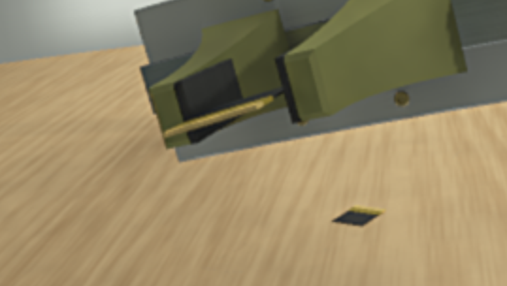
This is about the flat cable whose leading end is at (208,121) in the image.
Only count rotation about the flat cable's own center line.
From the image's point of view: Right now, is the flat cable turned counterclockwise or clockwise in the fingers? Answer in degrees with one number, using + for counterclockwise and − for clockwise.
5
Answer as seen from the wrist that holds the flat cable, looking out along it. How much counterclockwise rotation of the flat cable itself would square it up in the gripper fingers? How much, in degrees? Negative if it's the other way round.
5
